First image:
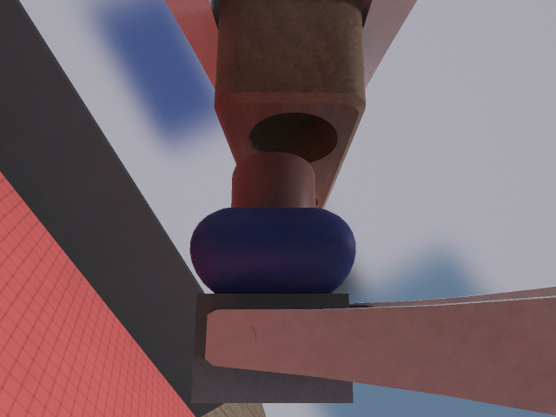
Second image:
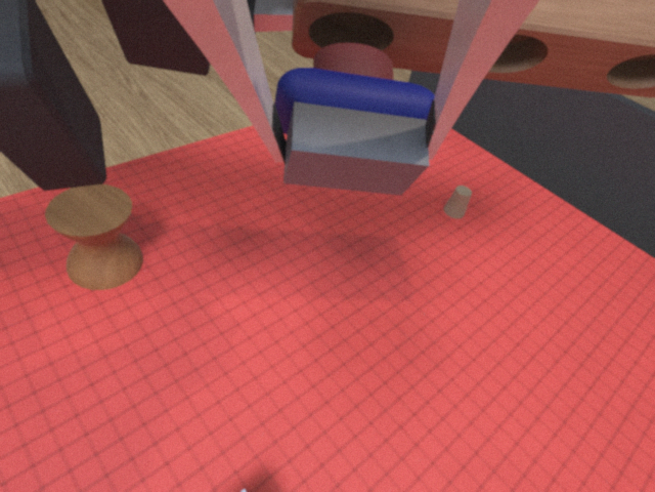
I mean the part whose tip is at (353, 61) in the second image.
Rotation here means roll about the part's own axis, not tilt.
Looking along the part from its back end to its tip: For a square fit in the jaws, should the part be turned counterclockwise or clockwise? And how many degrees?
Counterclockwise, 15°
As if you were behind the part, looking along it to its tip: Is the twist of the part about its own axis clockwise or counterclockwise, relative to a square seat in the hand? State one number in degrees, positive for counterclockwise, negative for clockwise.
-15
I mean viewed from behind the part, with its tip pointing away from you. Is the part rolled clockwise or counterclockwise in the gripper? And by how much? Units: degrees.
Clockwise, 15°
